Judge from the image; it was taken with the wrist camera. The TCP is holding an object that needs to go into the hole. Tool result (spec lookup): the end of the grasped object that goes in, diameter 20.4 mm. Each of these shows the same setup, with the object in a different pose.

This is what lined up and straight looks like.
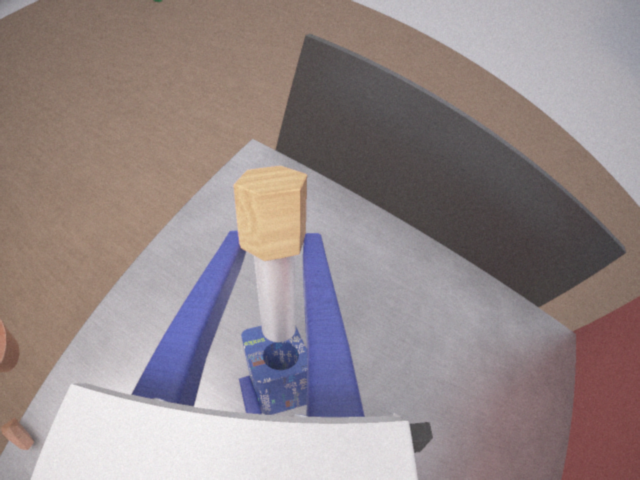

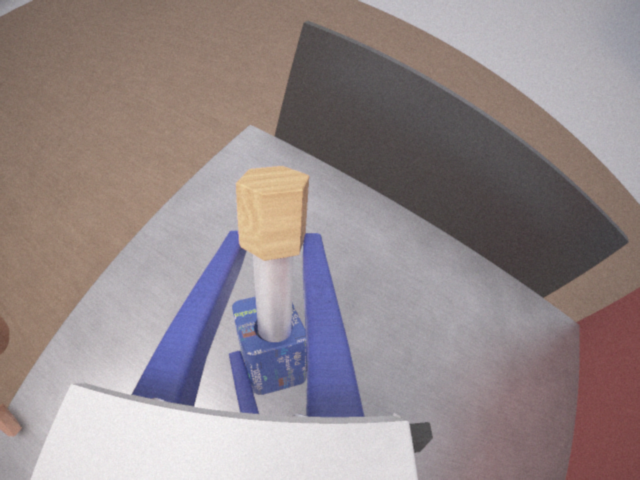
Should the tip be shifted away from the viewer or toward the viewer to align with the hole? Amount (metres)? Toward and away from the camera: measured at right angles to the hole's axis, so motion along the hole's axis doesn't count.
away, 0.005 m
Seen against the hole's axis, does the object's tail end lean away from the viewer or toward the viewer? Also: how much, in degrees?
0 degrees
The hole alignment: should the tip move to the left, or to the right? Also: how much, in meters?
left, 0.001 m
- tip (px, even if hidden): (274, 331)
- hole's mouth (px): (273, 326)
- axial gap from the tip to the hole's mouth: 0.001 m

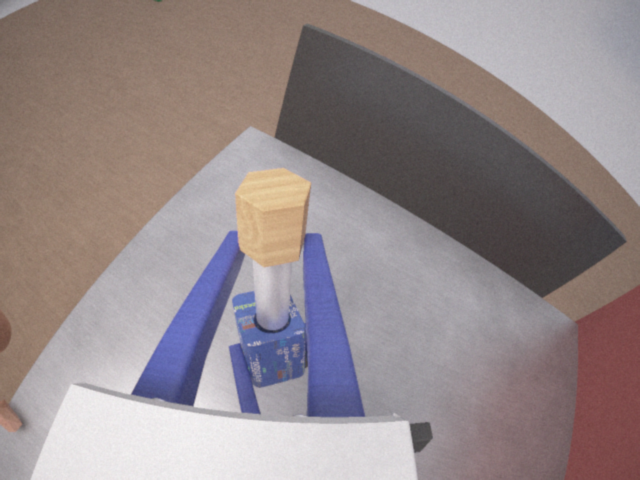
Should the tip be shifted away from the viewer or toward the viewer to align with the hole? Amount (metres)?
away, 0.001 m
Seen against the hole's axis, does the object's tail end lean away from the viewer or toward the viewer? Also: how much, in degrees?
toward, 10 degrees
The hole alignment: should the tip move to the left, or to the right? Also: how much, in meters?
0.000 m
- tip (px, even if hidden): (272, 318)
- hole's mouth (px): (272, 319)
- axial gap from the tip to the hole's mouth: 0.002 m

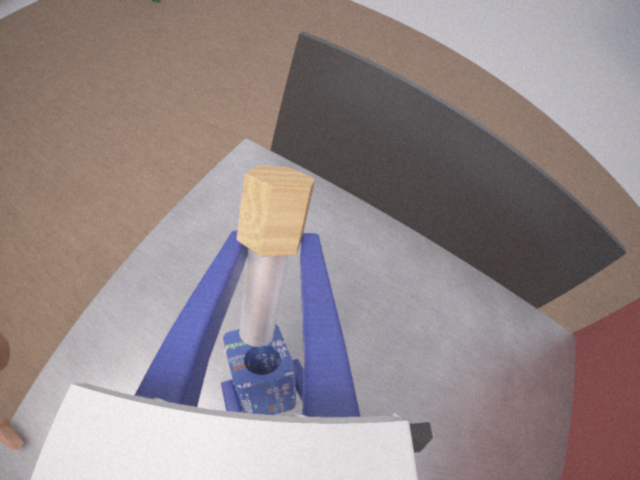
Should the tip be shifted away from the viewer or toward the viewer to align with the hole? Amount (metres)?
toward, 0.001 m
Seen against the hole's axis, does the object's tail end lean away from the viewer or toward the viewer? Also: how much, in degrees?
away, 3 degrees
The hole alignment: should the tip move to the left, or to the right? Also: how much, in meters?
right, 0.002 m
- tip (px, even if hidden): (256, 336)
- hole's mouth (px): (262, 359)
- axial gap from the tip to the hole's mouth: 0.023 m
